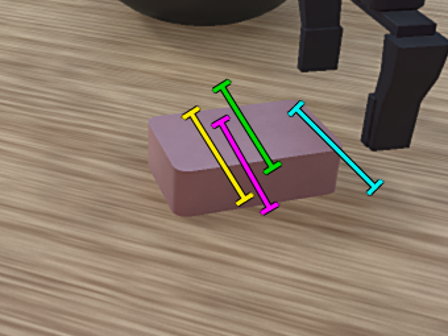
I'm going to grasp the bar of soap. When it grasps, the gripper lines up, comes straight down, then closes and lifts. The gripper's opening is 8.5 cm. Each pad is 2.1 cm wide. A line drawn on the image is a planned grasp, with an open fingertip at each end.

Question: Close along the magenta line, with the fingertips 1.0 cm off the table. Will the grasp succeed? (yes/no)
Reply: yes
